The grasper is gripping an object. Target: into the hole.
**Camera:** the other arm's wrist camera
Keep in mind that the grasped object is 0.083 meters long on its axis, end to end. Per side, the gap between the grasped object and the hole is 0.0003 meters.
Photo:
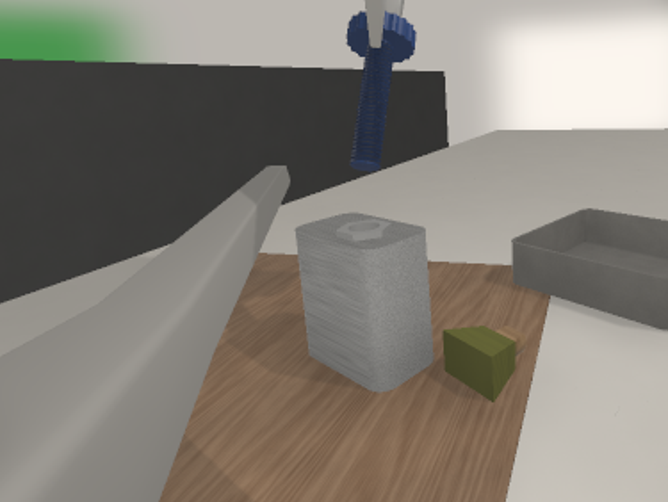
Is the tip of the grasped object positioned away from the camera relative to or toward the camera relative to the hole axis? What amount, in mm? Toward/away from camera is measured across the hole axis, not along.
Can't tell exactly from this view: probably between 4.0 mm toward and 11.0 mm away. A closer look or another angle would help.
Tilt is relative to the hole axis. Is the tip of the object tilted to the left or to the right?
The tip is tilted to the left.
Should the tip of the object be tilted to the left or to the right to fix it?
The tip should be tilted to the right.
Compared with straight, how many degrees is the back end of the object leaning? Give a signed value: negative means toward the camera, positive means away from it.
+26°
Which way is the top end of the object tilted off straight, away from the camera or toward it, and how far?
Away from the camera, 26 degrees
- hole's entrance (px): (364, 226)
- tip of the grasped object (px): (364, 167)
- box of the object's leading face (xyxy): [350, 162, 378, 171]
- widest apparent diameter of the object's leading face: 28 px
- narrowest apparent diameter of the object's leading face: 8 px
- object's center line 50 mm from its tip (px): (376, 81)
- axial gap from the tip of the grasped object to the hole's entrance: 31.6 mm
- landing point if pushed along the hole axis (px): (369, 225)
